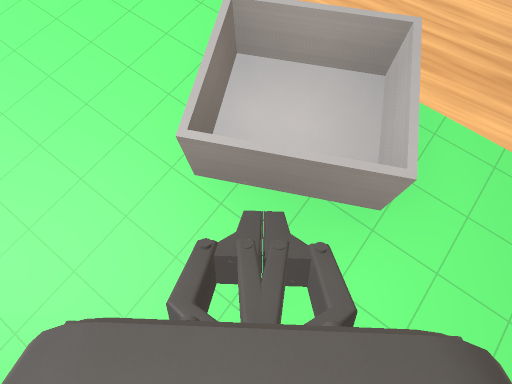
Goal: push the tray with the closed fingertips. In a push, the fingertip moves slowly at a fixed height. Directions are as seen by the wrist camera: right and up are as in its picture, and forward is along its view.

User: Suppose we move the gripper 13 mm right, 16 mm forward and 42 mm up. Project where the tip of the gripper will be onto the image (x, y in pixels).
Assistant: [288, 136]

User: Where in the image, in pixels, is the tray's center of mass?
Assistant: [301, 106]

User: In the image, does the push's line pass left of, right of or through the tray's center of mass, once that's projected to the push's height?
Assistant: Through it

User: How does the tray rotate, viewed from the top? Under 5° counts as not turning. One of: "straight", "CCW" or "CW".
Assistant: straight

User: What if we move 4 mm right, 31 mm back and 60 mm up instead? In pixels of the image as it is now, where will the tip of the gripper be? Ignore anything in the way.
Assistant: [276, 60]

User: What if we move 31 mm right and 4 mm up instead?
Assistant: [331, 214]

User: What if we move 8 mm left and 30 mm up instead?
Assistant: [245, 157]
